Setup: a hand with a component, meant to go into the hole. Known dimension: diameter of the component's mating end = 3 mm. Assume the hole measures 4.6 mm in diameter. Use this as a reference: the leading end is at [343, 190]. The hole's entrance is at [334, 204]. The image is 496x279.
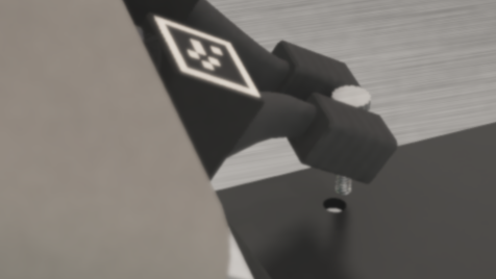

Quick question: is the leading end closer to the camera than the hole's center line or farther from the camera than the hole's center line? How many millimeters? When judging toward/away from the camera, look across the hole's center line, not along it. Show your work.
Leading end at [343, 190], hole at [334, 204]
Gap along the axis ≈ 2.1 mm
Pushed straight in, it lands at [342, 199]
Its miss has a component of 5.8 px farther from the camera
Scale that way ≈ 3.02 px/mm
Offset = 5.8 / 3.02 = 1.9 mm
=> 1.9 mm farther
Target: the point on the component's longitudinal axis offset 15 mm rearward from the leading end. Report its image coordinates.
[348, 127]
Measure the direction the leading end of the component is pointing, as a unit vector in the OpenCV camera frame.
[0.00, 0.81, 0.59]
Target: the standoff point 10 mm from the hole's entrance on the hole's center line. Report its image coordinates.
[338, 162]
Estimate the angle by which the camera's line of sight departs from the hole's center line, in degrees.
54
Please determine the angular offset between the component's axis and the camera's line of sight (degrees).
53
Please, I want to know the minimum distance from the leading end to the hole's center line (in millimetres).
2.3
